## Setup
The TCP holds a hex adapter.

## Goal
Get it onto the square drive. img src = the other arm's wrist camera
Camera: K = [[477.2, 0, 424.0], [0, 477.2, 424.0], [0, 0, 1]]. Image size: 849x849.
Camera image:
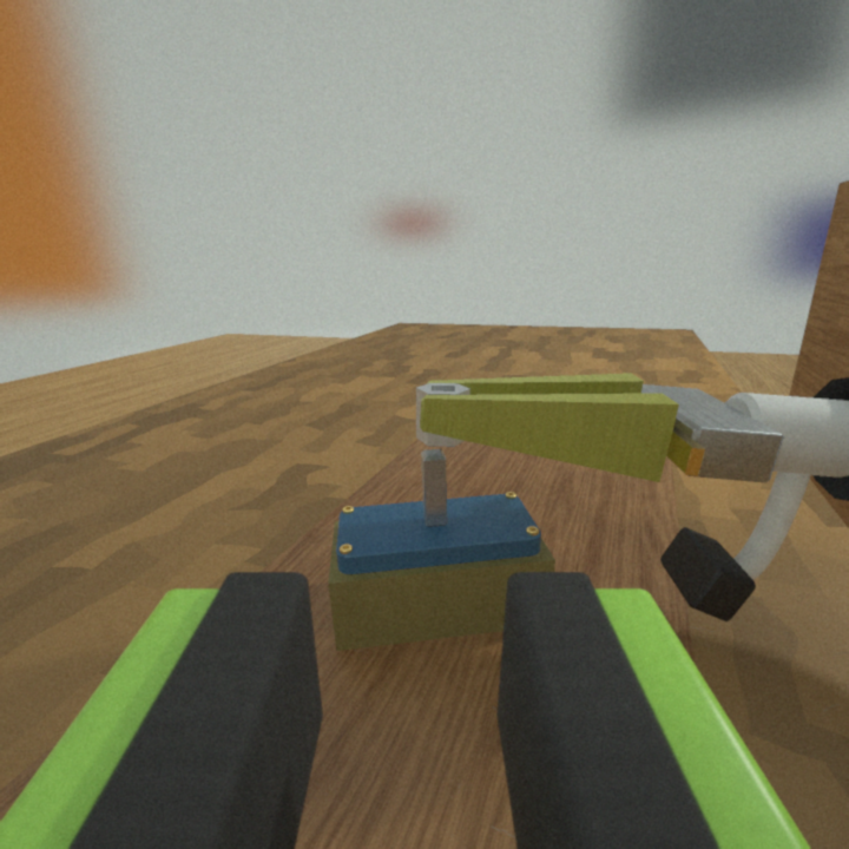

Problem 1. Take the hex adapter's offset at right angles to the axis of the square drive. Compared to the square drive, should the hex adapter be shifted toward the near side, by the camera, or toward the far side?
Toward the near side, 4.0 mm.
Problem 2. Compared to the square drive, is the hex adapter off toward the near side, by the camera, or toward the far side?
Toward the far side, 4.0 mm.
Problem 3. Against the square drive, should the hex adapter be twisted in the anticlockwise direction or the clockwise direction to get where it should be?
anticlockwise
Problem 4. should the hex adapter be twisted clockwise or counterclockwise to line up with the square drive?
counterclockwise
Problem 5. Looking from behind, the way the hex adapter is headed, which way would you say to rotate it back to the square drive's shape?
Counterclockwise.
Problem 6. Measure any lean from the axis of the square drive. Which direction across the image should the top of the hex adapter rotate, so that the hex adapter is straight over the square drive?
Left
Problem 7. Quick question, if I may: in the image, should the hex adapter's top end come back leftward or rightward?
It should come back 2° leftward.
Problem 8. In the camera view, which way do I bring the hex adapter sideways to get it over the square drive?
To the left
